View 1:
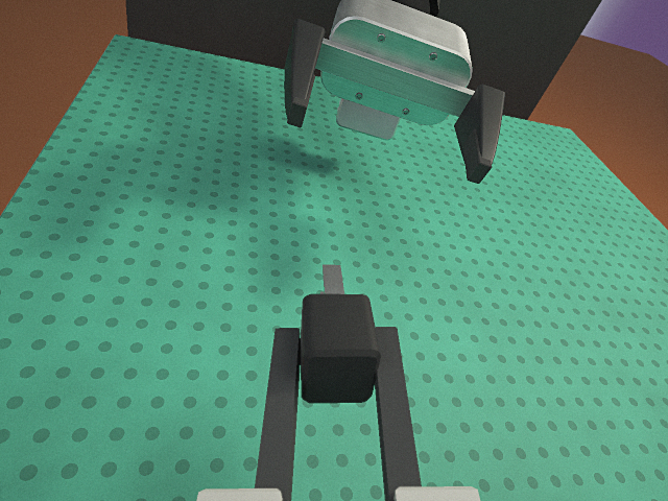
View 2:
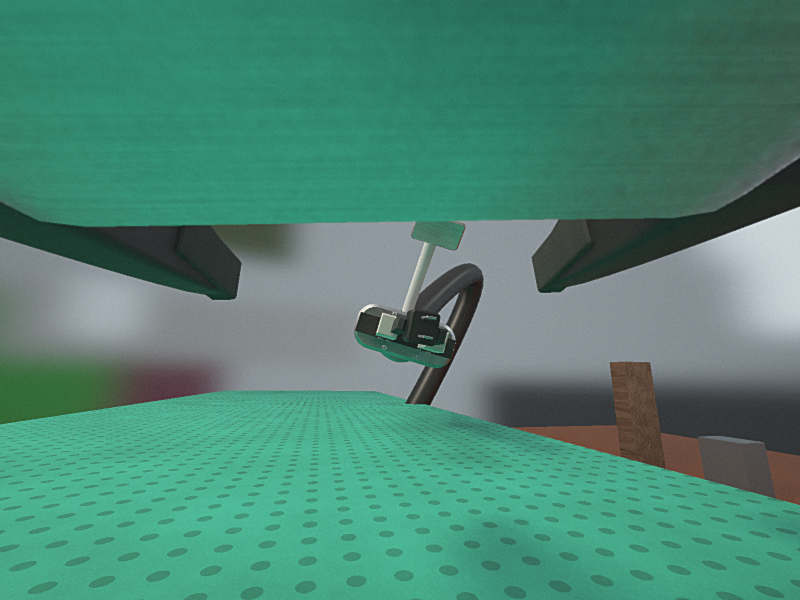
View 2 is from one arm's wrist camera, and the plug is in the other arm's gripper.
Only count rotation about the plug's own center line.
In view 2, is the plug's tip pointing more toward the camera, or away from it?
Toward
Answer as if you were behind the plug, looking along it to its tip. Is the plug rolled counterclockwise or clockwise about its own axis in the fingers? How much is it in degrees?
5 deg clockwise
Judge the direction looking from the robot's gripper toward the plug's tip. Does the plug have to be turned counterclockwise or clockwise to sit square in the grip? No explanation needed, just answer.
Counterclockwise
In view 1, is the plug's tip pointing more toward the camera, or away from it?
Away
